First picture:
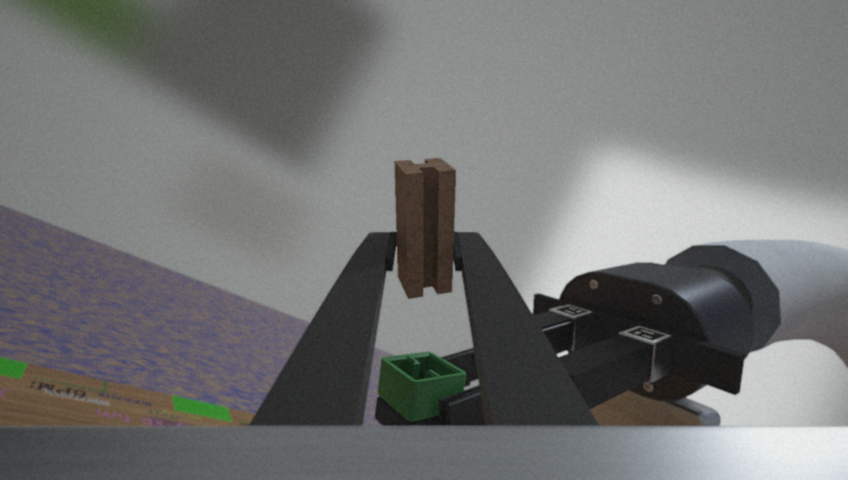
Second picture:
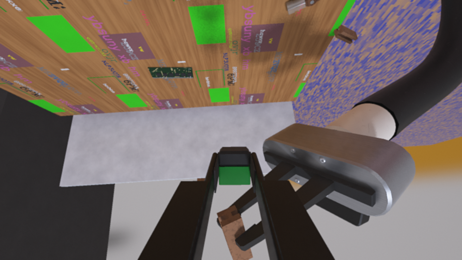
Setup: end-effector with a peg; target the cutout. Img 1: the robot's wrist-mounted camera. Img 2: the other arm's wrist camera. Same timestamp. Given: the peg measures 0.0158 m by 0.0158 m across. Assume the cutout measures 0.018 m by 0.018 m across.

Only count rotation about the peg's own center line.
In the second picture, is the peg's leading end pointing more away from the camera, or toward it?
toward
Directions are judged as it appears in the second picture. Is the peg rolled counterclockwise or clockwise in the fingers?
clockwise
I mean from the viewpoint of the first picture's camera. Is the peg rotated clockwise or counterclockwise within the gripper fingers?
counterclockwise
